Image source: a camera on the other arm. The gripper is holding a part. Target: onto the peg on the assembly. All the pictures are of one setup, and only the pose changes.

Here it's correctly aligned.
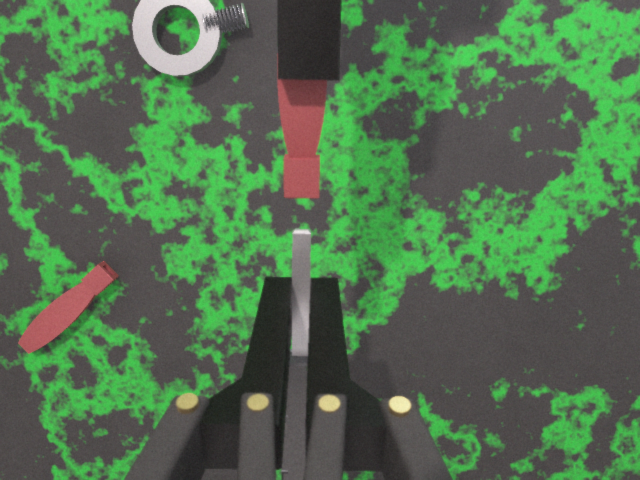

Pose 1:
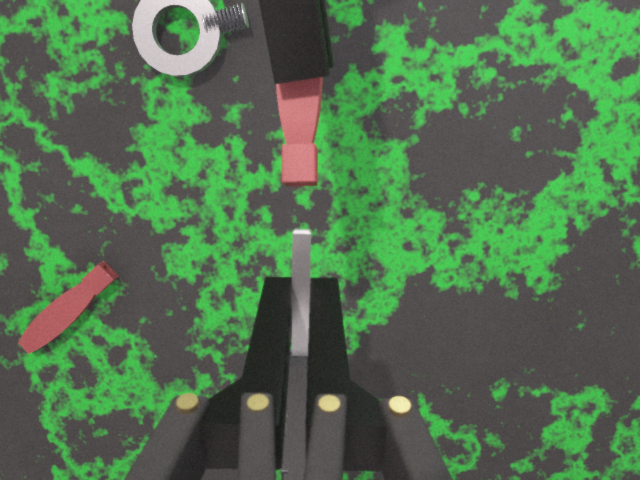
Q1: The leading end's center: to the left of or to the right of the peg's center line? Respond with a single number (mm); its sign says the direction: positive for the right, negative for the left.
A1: -0.5
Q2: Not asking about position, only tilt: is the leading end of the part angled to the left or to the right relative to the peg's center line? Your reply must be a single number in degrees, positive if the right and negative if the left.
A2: 1
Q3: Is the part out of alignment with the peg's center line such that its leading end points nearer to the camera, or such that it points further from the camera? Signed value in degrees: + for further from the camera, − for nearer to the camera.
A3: -23
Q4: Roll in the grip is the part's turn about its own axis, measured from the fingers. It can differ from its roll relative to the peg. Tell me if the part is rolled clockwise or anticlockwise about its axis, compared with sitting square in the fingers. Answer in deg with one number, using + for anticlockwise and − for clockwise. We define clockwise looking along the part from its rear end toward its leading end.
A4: -1
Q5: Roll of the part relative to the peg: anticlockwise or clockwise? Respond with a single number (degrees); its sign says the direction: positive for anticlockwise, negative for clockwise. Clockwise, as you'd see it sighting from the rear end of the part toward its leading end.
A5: -6

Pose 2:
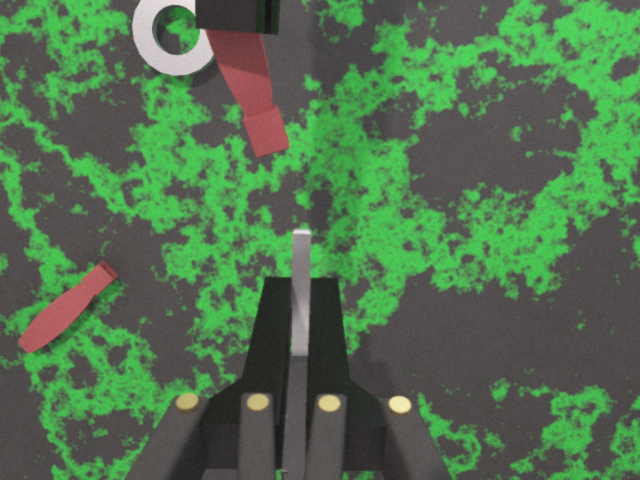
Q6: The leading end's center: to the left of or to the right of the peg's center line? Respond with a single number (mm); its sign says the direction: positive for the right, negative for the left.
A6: -7.9
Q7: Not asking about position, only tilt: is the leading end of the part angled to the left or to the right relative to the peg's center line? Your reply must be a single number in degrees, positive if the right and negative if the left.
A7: 17
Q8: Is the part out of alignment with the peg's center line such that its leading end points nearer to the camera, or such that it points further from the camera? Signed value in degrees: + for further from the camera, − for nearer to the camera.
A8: 6
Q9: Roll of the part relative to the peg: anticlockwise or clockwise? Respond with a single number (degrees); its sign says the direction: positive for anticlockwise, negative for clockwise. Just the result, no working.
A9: 3
